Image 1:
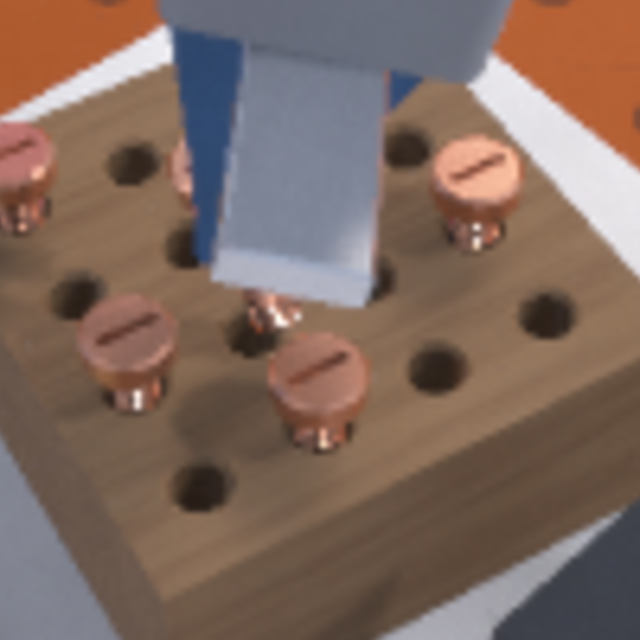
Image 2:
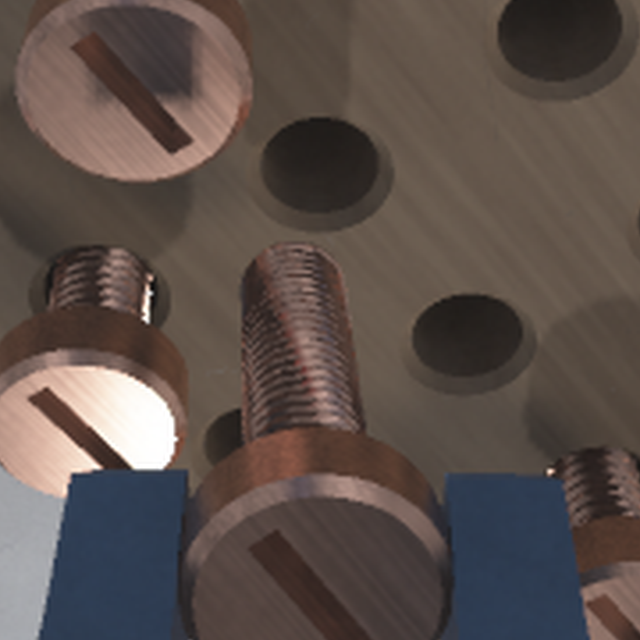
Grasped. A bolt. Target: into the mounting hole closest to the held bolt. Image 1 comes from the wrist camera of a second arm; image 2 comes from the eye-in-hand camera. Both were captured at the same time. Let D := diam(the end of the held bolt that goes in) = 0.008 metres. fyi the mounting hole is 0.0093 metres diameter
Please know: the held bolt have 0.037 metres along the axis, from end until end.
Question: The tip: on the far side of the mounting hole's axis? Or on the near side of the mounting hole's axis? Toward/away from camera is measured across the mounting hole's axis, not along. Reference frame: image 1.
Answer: near side

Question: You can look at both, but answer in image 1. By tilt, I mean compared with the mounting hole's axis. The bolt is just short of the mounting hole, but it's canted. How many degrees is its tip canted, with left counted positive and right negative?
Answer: -12.7°
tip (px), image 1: (277, 313)
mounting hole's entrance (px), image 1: (251, 330)
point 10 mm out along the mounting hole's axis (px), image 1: (249, 292)
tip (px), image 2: (293, 286)
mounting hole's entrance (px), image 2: (319, 174)
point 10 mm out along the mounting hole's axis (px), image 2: (322, 258)
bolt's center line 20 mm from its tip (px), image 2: (304, 433)
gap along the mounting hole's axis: 7.7 mm
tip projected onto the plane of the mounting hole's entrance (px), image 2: (292, 221)
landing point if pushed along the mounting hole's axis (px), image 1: (278, 342)

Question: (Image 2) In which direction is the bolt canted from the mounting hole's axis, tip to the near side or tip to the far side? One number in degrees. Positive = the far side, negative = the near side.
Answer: 13.0

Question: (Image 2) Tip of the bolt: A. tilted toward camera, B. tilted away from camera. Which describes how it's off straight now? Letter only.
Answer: B
